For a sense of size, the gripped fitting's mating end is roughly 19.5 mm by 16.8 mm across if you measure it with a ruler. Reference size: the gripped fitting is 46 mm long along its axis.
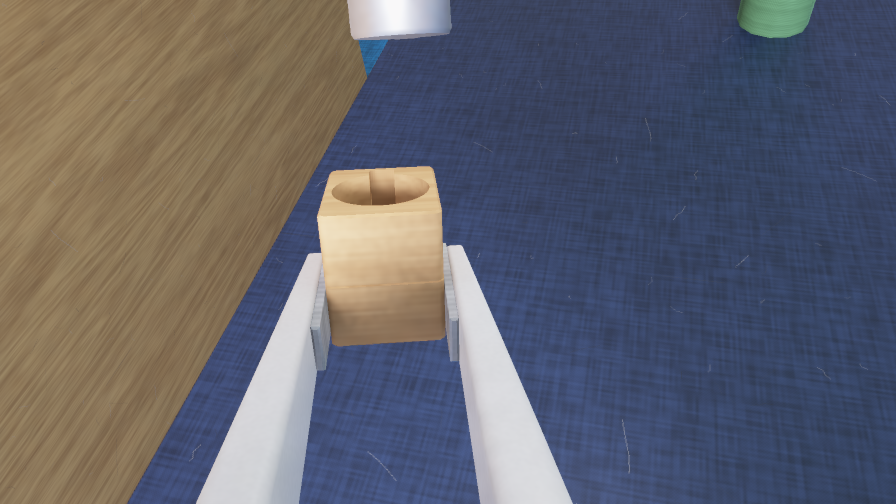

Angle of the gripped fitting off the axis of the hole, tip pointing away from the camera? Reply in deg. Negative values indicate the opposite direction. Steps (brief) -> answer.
If it were straight, the gripped fitting would be seen about 84° from end-on
It's seen about 92° from end-on
Its rear end leans 92 - 84 = 8° away from the camera, so its tip points toward the camera
=> -8
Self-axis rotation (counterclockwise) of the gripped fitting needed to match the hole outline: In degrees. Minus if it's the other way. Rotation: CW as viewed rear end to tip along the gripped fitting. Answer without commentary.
5
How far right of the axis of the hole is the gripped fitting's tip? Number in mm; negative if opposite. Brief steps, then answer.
Tip at (401, 36), hole at (380, 188)
Gap along the axis ≈ 24.6 mm
Pushed straight in, it lands at (409, 177)
Its miss has a component of 29.2 px right
Scale that way ≈ 5.59 px/mm
Offset = 29.2 / 5.59 = 5.2 mm
=> 5.2
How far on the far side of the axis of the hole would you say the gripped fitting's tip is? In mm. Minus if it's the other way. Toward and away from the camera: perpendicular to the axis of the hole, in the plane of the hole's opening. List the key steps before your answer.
Tip at (401, 36), hole at (380, 188)
Gap along the axis ≈ 24.6 mm
Pushed straight in, it lands at (409, 177)
Its miss has a component of 9.5 px away from the camera
Scale that way ≈ 1.74 px/mm
Offset = 9.5 / 1.74 = 5.5 mm
=> 5.5
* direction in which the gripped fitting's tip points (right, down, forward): [0.06, 0.96, 0.29]
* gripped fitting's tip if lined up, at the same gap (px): (370, 41)
